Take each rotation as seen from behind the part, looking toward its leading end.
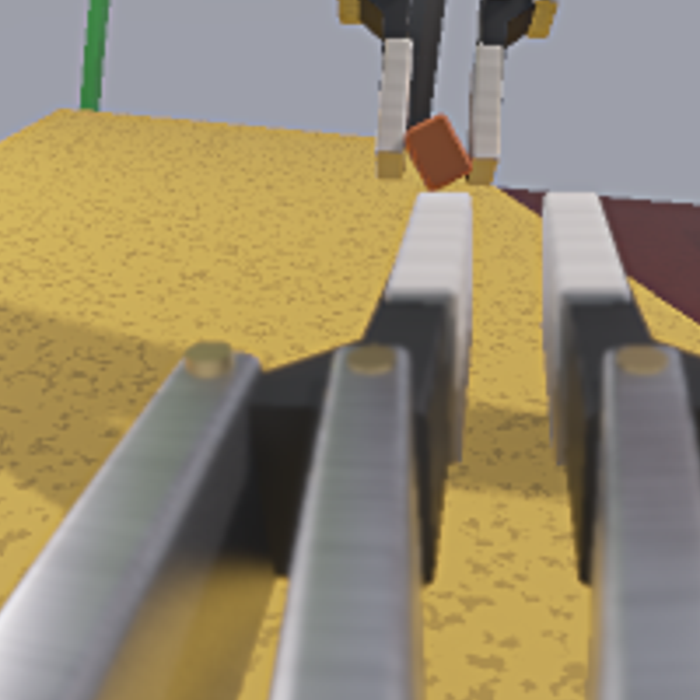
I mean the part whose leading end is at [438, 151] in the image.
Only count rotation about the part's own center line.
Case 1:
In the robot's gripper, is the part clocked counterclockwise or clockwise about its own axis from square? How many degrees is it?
Clockwise, 31.3 degrees
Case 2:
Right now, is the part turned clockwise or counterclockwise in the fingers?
Clockwise
